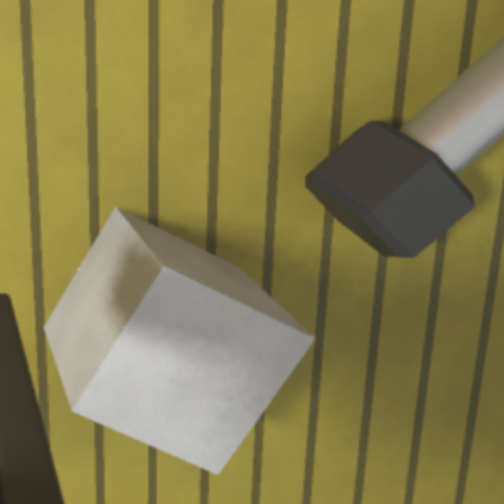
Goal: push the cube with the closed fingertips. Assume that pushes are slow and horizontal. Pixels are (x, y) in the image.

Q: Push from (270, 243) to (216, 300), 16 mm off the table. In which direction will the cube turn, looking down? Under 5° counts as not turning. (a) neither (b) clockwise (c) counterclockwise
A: b
